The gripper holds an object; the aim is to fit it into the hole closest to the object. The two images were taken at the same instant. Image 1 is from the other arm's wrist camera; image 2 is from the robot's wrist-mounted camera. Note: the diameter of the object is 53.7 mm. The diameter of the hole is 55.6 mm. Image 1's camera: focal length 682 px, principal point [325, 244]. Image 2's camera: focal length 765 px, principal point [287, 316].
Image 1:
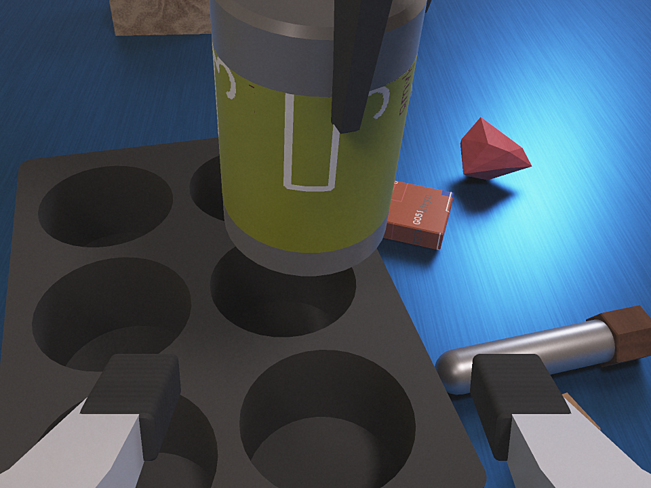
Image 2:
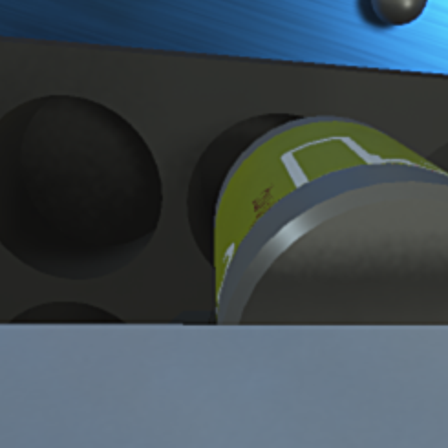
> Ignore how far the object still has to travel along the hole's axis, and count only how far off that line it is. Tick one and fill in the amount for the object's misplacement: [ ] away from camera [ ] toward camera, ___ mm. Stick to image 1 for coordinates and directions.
Toward camera, 9.2 mm
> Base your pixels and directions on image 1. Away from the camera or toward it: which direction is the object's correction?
Away from the camera.
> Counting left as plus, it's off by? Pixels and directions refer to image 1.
-7.7 mm
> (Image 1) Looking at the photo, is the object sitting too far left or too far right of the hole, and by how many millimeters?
Too far right, 7.7 mm
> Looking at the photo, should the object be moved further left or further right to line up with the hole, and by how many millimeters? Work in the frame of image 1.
Further left, 7.7 mm
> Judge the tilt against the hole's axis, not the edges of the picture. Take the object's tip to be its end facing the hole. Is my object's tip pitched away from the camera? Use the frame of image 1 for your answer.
Yes.
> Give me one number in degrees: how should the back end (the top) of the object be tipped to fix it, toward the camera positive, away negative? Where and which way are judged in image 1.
-5°
